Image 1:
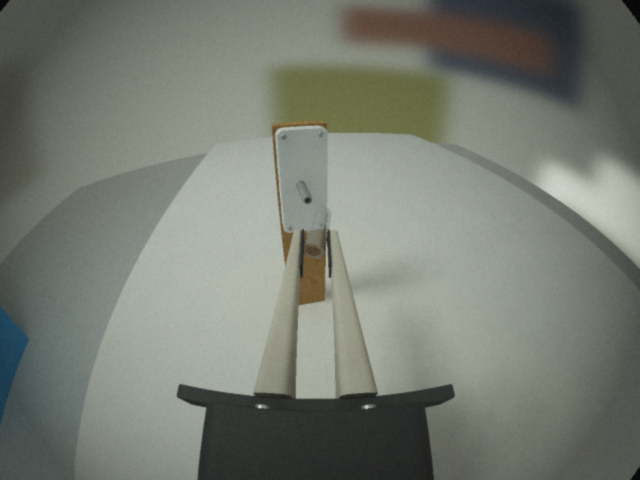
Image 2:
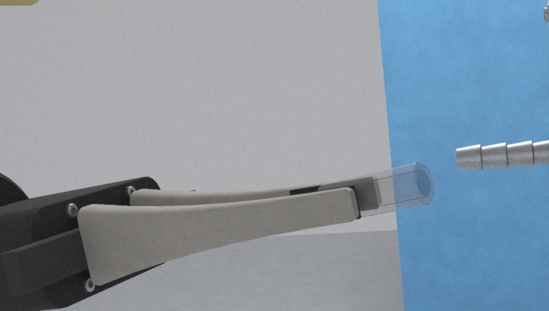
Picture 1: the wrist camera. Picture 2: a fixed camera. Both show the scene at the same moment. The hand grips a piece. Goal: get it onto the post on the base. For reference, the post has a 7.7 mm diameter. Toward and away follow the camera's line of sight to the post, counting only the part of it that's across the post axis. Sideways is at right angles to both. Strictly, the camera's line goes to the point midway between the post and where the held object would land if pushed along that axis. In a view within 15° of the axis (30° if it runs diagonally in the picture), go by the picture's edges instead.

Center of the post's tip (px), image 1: (307, 200)
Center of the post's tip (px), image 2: (457, 158)
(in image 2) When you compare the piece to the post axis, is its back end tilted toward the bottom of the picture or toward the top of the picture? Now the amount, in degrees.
7.8° down
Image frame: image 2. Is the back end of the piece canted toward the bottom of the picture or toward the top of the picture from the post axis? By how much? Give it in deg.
7.8° down
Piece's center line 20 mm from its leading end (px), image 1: (317, 233)
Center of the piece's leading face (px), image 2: (423, 183)
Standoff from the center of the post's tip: 9.6 mm
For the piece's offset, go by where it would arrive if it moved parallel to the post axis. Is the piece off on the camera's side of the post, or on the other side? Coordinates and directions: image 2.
the camera's side
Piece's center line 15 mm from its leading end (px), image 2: (380, 192)
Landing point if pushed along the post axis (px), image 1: (318, 206)
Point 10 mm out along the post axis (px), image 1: (310, 206)
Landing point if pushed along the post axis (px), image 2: (457, 181)
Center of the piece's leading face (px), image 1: (322, 212)
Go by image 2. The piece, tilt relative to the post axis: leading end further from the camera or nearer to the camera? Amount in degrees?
22.6° nearer
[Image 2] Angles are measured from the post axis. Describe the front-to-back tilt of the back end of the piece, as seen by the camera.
Leaning away from the camera
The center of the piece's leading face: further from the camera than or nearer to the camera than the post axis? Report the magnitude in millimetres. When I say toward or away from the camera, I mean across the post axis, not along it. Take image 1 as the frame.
8.0 mm further
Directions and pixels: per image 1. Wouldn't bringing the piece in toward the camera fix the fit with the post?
Yes
